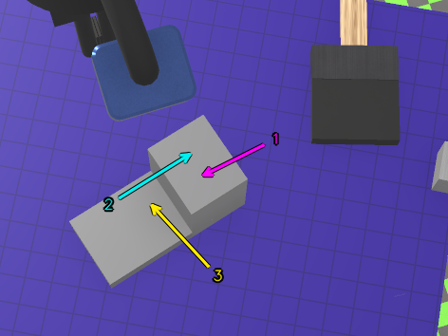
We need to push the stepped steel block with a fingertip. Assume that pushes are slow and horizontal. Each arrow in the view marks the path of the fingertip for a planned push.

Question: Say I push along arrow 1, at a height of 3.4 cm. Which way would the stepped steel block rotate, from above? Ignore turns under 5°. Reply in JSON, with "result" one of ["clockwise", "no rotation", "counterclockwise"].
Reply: {"result": "no rotation"}
